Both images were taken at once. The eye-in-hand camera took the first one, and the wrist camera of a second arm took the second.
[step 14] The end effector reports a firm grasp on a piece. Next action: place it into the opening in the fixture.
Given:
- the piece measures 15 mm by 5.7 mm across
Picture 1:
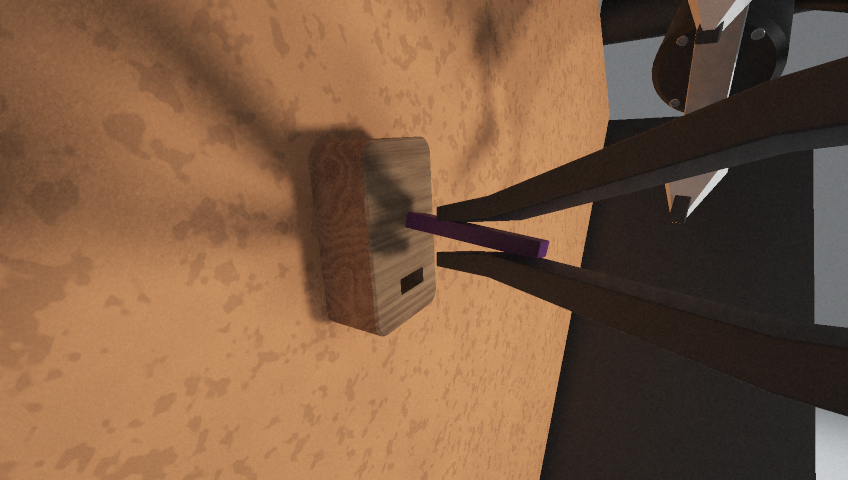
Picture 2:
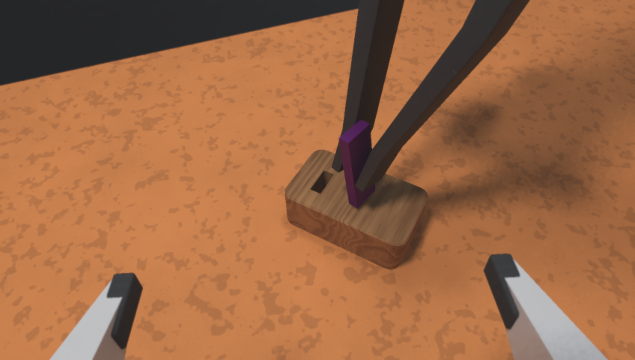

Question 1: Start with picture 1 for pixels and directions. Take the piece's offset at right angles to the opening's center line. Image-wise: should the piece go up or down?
Down

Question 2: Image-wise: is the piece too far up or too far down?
Too far up

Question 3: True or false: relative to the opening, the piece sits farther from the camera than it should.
False

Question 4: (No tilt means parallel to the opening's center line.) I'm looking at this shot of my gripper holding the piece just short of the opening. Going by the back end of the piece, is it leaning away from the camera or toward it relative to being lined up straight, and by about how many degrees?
Away from the camera, 6°

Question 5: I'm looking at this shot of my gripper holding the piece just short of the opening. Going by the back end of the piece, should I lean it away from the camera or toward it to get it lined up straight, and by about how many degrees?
Toward the camera, 6°

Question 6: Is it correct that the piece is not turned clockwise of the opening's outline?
No

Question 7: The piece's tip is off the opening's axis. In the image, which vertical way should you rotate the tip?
Down

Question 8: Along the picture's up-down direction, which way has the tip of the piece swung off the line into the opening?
Upward
